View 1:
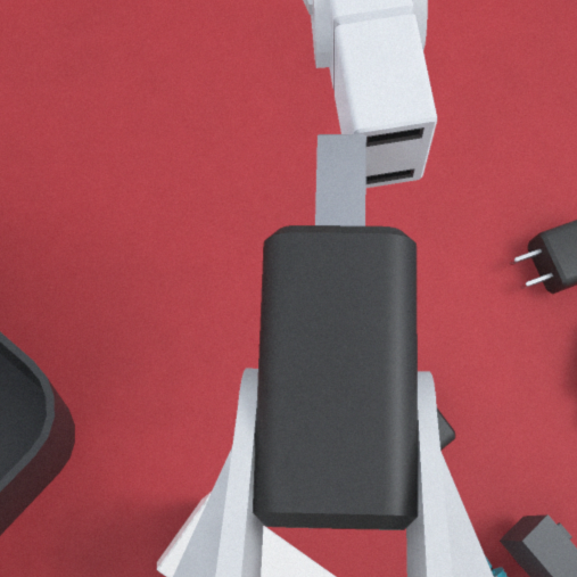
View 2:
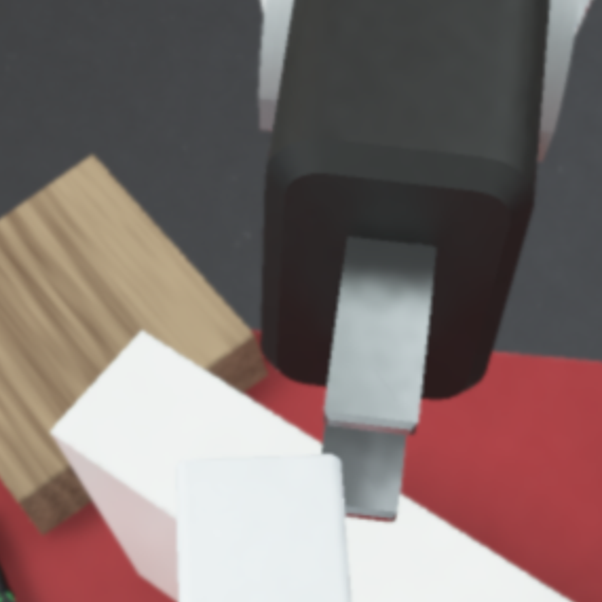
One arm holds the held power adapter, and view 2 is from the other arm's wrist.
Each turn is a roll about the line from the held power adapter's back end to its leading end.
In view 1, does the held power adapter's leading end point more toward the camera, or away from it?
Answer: Away

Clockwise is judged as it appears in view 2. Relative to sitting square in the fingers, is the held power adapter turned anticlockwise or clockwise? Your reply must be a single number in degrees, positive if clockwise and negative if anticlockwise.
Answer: 0

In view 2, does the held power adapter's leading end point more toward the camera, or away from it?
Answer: Toward
